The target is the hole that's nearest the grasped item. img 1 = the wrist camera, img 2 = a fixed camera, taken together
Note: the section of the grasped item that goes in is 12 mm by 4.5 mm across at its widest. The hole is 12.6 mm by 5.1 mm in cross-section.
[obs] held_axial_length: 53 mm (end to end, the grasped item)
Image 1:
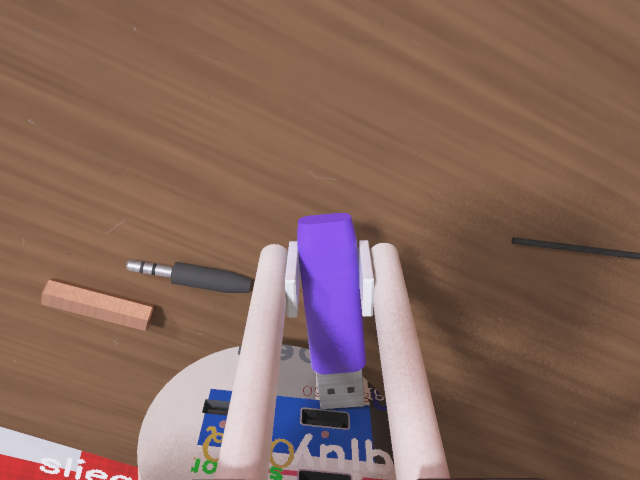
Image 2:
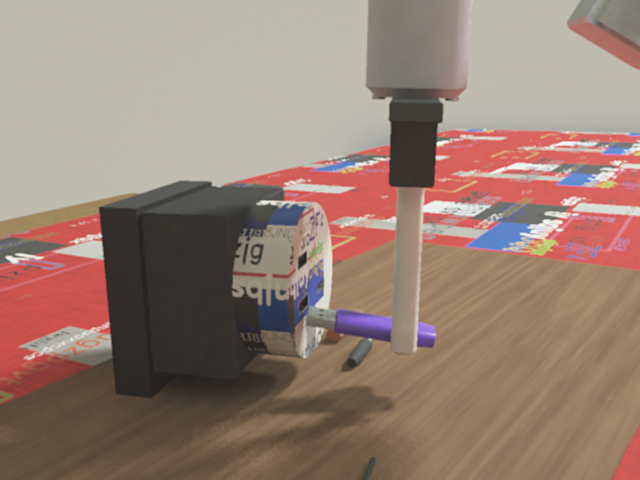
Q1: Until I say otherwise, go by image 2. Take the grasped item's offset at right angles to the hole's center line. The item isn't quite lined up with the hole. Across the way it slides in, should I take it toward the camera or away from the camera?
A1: away

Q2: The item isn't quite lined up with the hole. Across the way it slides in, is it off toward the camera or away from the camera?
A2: toward

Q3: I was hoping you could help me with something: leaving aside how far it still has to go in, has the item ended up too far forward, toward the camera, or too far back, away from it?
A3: forward

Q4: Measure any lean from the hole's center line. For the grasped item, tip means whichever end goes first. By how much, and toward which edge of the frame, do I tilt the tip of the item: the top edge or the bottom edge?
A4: 5° toward the bottom edge

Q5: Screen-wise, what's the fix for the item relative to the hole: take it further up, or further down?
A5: Take it further up on the screen.

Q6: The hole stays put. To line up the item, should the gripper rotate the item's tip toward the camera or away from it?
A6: Rotate the tip 16° away from the camera.

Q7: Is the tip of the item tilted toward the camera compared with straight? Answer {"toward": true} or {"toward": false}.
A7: {"toward": true}

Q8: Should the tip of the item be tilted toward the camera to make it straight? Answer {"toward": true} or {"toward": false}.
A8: {"toward": false}
